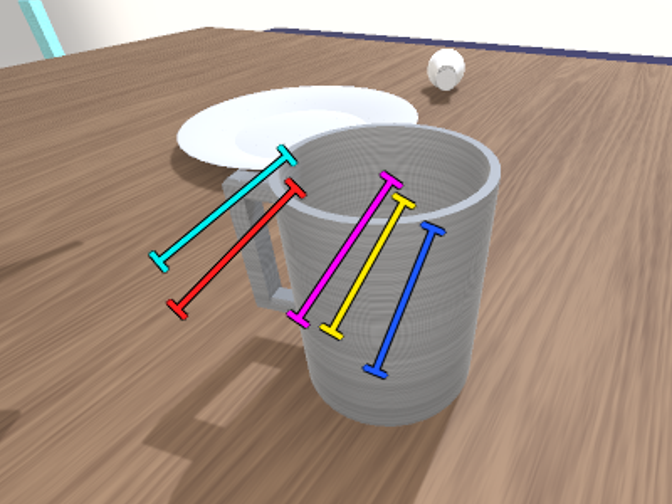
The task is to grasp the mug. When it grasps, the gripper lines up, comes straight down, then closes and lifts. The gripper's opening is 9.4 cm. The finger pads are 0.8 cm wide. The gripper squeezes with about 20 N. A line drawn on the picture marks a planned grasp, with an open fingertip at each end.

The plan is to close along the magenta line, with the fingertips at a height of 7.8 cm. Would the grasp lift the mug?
No
